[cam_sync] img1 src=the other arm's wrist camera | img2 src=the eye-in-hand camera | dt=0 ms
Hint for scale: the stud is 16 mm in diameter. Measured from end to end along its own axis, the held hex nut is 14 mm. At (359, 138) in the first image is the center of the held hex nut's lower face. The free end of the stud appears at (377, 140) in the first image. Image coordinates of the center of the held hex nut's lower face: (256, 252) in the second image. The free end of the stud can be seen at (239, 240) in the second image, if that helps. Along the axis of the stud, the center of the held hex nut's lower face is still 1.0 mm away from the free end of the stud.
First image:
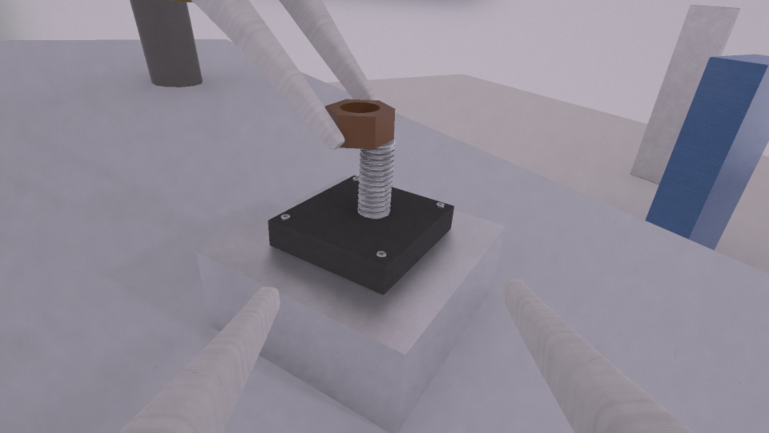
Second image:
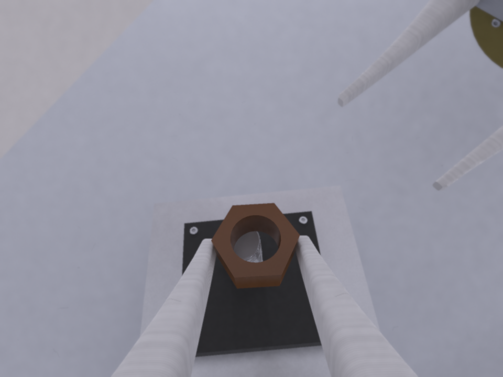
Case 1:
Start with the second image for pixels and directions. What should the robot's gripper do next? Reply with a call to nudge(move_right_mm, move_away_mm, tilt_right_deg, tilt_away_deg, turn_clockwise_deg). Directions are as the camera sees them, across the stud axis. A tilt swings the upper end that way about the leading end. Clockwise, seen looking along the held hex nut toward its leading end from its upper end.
nudge(-5.2, 6.2, -2, 1, 0)
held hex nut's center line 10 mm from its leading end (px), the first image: (359, 115)
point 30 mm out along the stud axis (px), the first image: (382, 69)
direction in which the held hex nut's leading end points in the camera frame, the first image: [-0.03, 0.87, 0.49]
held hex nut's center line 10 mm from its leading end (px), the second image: (255, 241)
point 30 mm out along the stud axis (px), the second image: (230, 200)
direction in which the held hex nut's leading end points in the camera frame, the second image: [0.02, 0.52, 0.85]
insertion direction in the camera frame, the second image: [0.06, 0.54, 0.84]
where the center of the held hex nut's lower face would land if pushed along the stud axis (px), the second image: (256, 253)
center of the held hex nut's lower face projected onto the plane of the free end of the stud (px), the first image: (359, 140)
